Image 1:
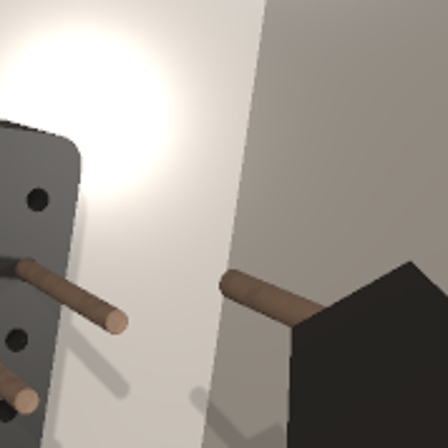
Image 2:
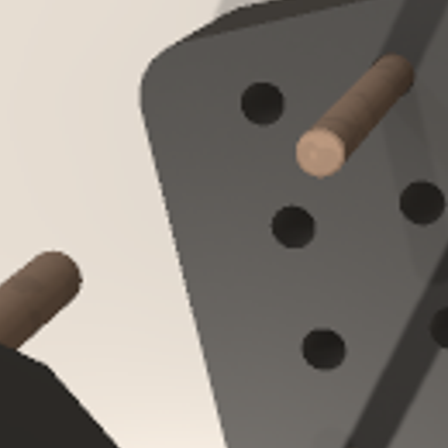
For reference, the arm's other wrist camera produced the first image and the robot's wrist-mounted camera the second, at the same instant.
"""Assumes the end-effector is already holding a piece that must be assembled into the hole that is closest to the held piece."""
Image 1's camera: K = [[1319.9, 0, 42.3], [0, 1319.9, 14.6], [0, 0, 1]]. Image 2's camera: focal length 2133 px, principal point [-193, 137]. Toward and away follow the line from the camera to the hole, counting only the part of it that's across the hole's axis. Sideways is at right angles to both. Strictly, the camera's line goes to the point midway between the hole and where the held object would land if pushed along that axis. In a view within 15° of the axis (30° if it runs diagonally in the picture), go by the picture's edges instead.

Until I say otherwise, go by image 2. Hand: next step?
It's lined up and straight, so push it straight in.
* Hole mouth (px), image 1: [37, 200]
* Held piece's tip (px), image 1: [231, 283]
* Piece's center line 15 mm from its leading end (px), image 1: [285, 307]
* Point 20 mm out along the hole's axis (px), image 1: [74, 215]
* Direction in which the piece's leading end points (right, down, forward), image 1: [-0.35, -0.02, 0.94]
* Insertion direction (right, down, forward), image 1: [-0.35, -0.02, 0.94]
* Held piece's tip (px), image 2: [55, 277]
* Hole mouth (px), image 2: [262, 103]
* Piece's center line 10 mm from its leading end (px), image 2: [16, 310]
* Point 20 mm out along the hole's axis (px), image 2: [224, 135]
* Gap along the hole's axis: 0.081 m
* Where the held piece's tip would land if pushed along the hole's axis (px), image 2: [262, 103]
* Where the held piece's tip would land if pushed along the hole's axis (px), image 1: [37, 200]
